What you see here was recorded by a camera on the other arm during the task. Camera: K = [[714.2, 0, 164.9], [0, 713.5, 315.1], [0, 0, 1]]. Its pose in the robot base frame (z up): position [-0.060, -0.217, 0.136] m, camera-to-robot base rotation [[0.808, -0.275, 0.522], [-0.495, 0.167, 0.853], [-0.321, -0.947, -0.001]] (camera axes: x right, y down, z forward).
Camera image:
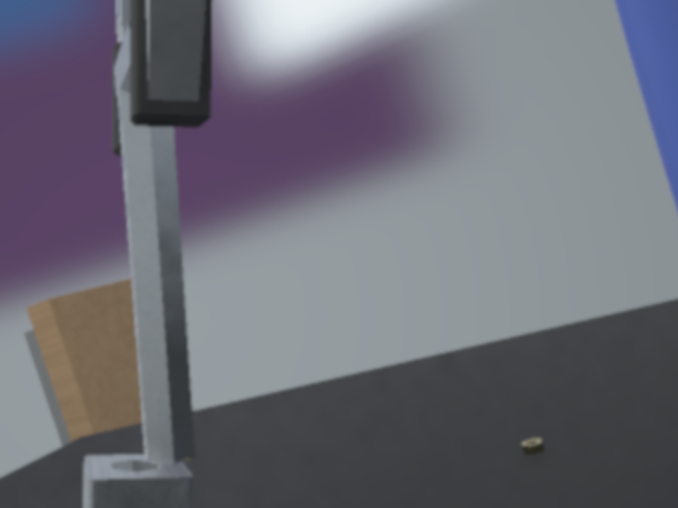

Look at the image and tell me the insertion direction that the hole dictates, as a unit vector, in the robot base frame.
[-0.28, 0.18, -0.94]
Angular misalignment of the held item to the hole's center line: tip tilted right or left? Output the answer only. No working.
right
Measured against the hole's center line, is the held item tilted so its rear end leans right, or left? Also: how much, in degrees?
5° left
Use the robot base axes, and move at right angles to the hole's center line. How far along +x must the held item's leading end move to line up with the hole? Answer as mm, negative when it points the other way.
-3
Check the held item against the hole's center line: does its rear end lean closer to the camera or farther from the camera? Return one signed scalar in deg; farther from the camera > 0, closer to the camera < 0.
-7
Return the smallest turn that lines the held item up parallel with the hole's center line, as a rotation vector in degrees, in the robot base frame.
[-3, 7, 2]
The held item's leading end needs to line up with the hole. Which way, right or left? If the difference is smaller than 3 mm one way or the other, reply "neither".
left
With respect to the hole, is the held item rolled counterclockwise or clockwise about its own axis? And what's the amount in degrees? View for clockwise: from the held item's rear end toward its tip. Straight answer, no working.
0°
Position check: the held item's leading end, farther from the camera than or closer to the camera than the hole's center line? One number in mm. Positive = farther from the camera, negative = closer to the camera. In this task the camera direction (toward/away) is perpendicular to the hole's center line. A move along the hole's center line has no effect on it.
-2
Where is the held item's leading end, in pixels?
[169, 457]
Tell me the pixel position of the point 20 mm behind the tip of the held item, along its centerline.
[160, 322]
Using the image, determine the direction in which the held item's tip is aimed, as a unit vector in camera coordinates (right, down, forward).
[0.07, 0.99, 0.13]
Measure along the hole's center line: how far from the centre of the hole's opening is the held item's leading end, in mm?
2 mm
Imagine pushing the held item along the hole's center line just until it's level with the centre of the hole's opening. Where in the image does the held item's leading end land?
[169, 469]
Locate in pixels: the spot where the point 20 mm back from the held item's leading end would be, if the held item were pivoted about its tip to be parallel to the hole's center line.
[170, 320]
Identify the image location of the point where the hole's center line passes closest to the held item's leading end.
[135, 453]
